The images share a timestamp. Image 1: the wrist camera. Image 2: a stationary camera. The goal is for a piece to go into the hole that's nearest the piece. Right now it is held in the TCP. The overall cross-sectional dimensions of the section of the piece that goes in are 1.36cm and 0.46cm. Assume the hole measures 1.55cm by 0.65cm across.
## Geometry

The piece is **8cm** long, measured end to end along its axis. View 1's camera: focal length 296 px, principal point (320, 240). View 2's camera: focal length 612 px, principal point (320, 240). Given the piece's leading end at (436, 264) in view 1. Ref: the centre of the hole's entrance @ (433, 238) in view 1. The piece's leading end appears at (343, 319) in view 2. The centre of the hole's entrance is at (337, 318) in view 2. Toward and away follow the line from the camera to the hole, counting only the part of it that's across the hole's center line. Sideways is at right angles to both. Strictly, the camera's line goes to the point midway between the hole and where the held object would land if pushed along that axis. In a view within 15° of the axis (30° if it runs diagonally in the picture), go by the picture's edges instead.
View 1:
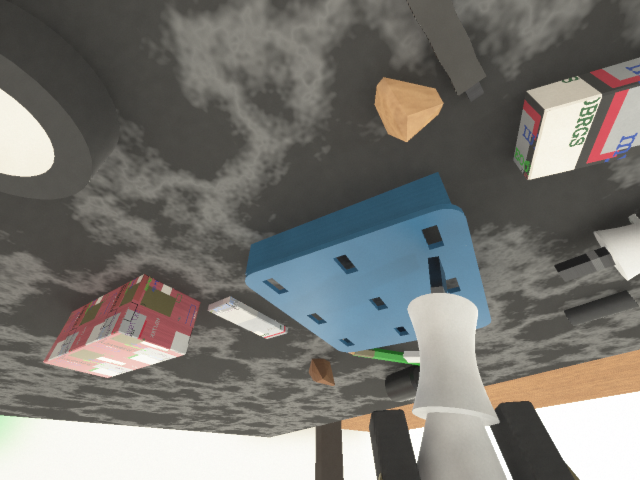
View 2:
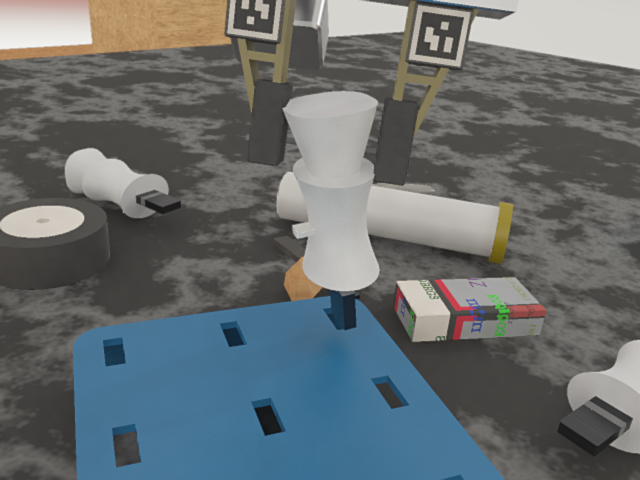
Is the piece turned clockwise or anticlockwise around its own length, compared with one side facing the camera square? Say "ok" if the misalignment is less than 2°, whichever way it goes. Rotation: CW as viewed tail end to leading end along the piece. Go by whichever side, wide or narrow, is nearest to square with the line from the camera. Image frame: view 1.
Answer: anticlockwise

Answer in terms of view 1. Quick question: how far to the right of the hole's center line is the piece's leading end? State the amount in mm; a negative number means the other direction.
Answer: -2.0

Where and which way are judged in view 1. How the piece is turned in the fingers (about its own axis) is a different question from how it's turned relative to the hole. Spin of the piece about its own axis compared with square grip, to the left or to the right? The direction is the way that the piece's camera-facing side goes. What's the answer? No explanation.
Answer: left

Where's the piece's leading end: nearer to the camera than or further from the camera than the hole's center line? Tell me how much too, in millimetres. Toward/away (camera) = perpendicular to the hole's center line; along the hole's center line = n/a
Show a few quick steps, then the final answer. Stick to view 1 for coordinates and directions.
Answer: View 1: leading end at (436, 264), hole at (433, 238)
View 2: leading end at (343, 319), hole at (337, 318)
Let g be the gap along the axis, d the offset away from view 1's camera, and s the offset to the right in view 1
s ≈ -2.0 mm
In view 1 it looks 11.8 mm out along the axis: 0.8 g + 0.6 d + 0.01 s = 11.8
In view 2 it looks -0.3 mm out along the axis: 0.84 g - 0.5 d + 0.21 s = -0.3
Solving: g = 6.6 mm, d = 10.9 mm
Final answer: further, 10.9 mm
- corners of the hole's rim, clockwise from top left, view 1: (420, 229), (436, 224), (444, 245), (429, 250)
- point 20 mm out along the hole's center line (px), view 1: (445, 277)
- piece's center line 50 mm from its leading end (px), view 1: (450, 387)
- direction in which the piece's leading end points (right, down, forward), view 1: [0.14, -0.79, 0.60]
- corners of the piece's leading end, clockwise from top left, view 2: (332, 312), (342, 309), (356, 327), (344, 330)
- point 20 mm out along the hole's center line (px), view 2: (342, 272)
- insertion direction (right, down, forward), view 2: [-0.07, 0.90, 0.43]
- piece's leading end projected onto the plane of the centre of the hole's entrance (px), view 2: (342, 334)
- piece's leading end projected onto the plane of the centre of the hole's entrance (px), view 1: (432, 253)

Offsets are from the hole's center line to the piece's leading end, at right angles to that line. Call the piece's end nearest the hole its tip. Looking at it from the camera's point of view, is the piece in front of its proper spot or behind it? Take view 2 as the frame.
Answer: front

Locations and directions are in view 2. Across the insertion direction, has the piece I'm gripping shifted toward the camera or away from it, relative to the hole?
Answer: It has shifted toward the camera.
